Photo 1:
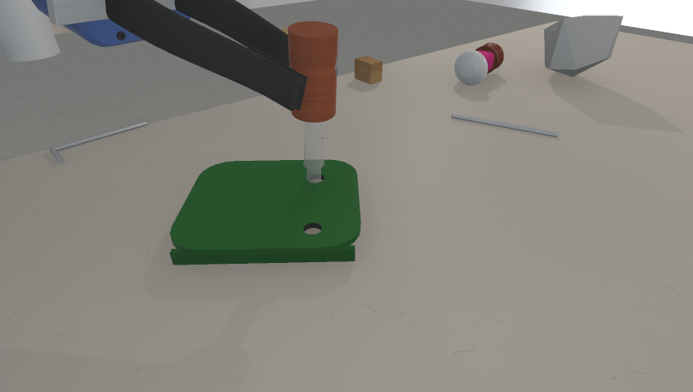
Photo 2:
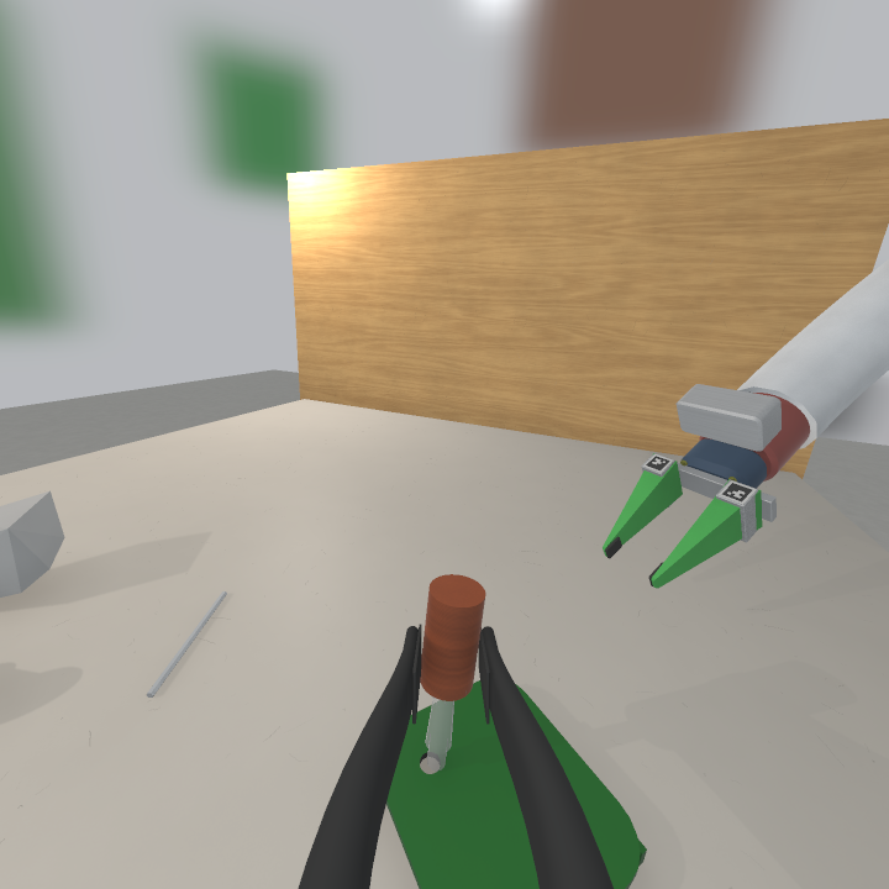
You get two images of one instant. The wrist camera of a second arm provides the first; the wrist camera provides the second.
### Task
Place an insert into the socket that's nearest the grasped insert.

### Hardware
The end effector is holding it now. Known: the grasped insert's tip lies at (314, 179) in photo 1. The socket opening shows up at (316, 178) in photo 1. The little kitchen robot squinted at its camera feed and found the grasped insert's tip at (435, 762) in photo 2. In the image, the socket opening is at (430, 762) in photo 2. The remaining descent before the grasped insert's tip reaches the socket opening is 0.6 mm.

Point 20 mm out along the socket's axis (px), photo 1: (314, 147)
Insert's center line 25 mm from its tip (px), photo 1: (313, 142)
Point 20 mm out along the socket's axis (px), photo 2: (431, 729)
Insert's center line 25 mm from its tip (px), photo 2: (441, 715)
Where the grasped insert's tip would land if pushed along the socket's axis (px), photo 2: (435, 763)
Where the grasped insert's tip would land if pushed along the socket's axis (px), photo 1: (314, 180)
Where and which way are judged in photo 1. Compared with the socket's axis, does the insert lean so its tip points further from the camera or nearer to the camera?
Further
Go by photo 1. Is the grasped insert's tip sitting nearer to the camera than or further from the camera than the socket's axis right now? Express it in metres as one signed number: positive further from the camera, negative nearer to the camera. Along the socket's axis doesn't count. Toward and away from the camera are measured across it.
-0.002
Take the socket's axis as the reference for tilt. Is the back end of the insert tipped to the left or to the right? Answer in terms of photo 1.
right
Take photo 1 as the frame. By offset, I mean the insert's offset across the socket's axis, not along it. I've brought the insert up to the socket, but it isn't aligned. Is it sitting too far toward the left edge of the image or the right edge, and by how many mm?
The left edge, 2 mm
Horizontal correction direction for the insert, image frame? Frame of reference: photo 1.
right
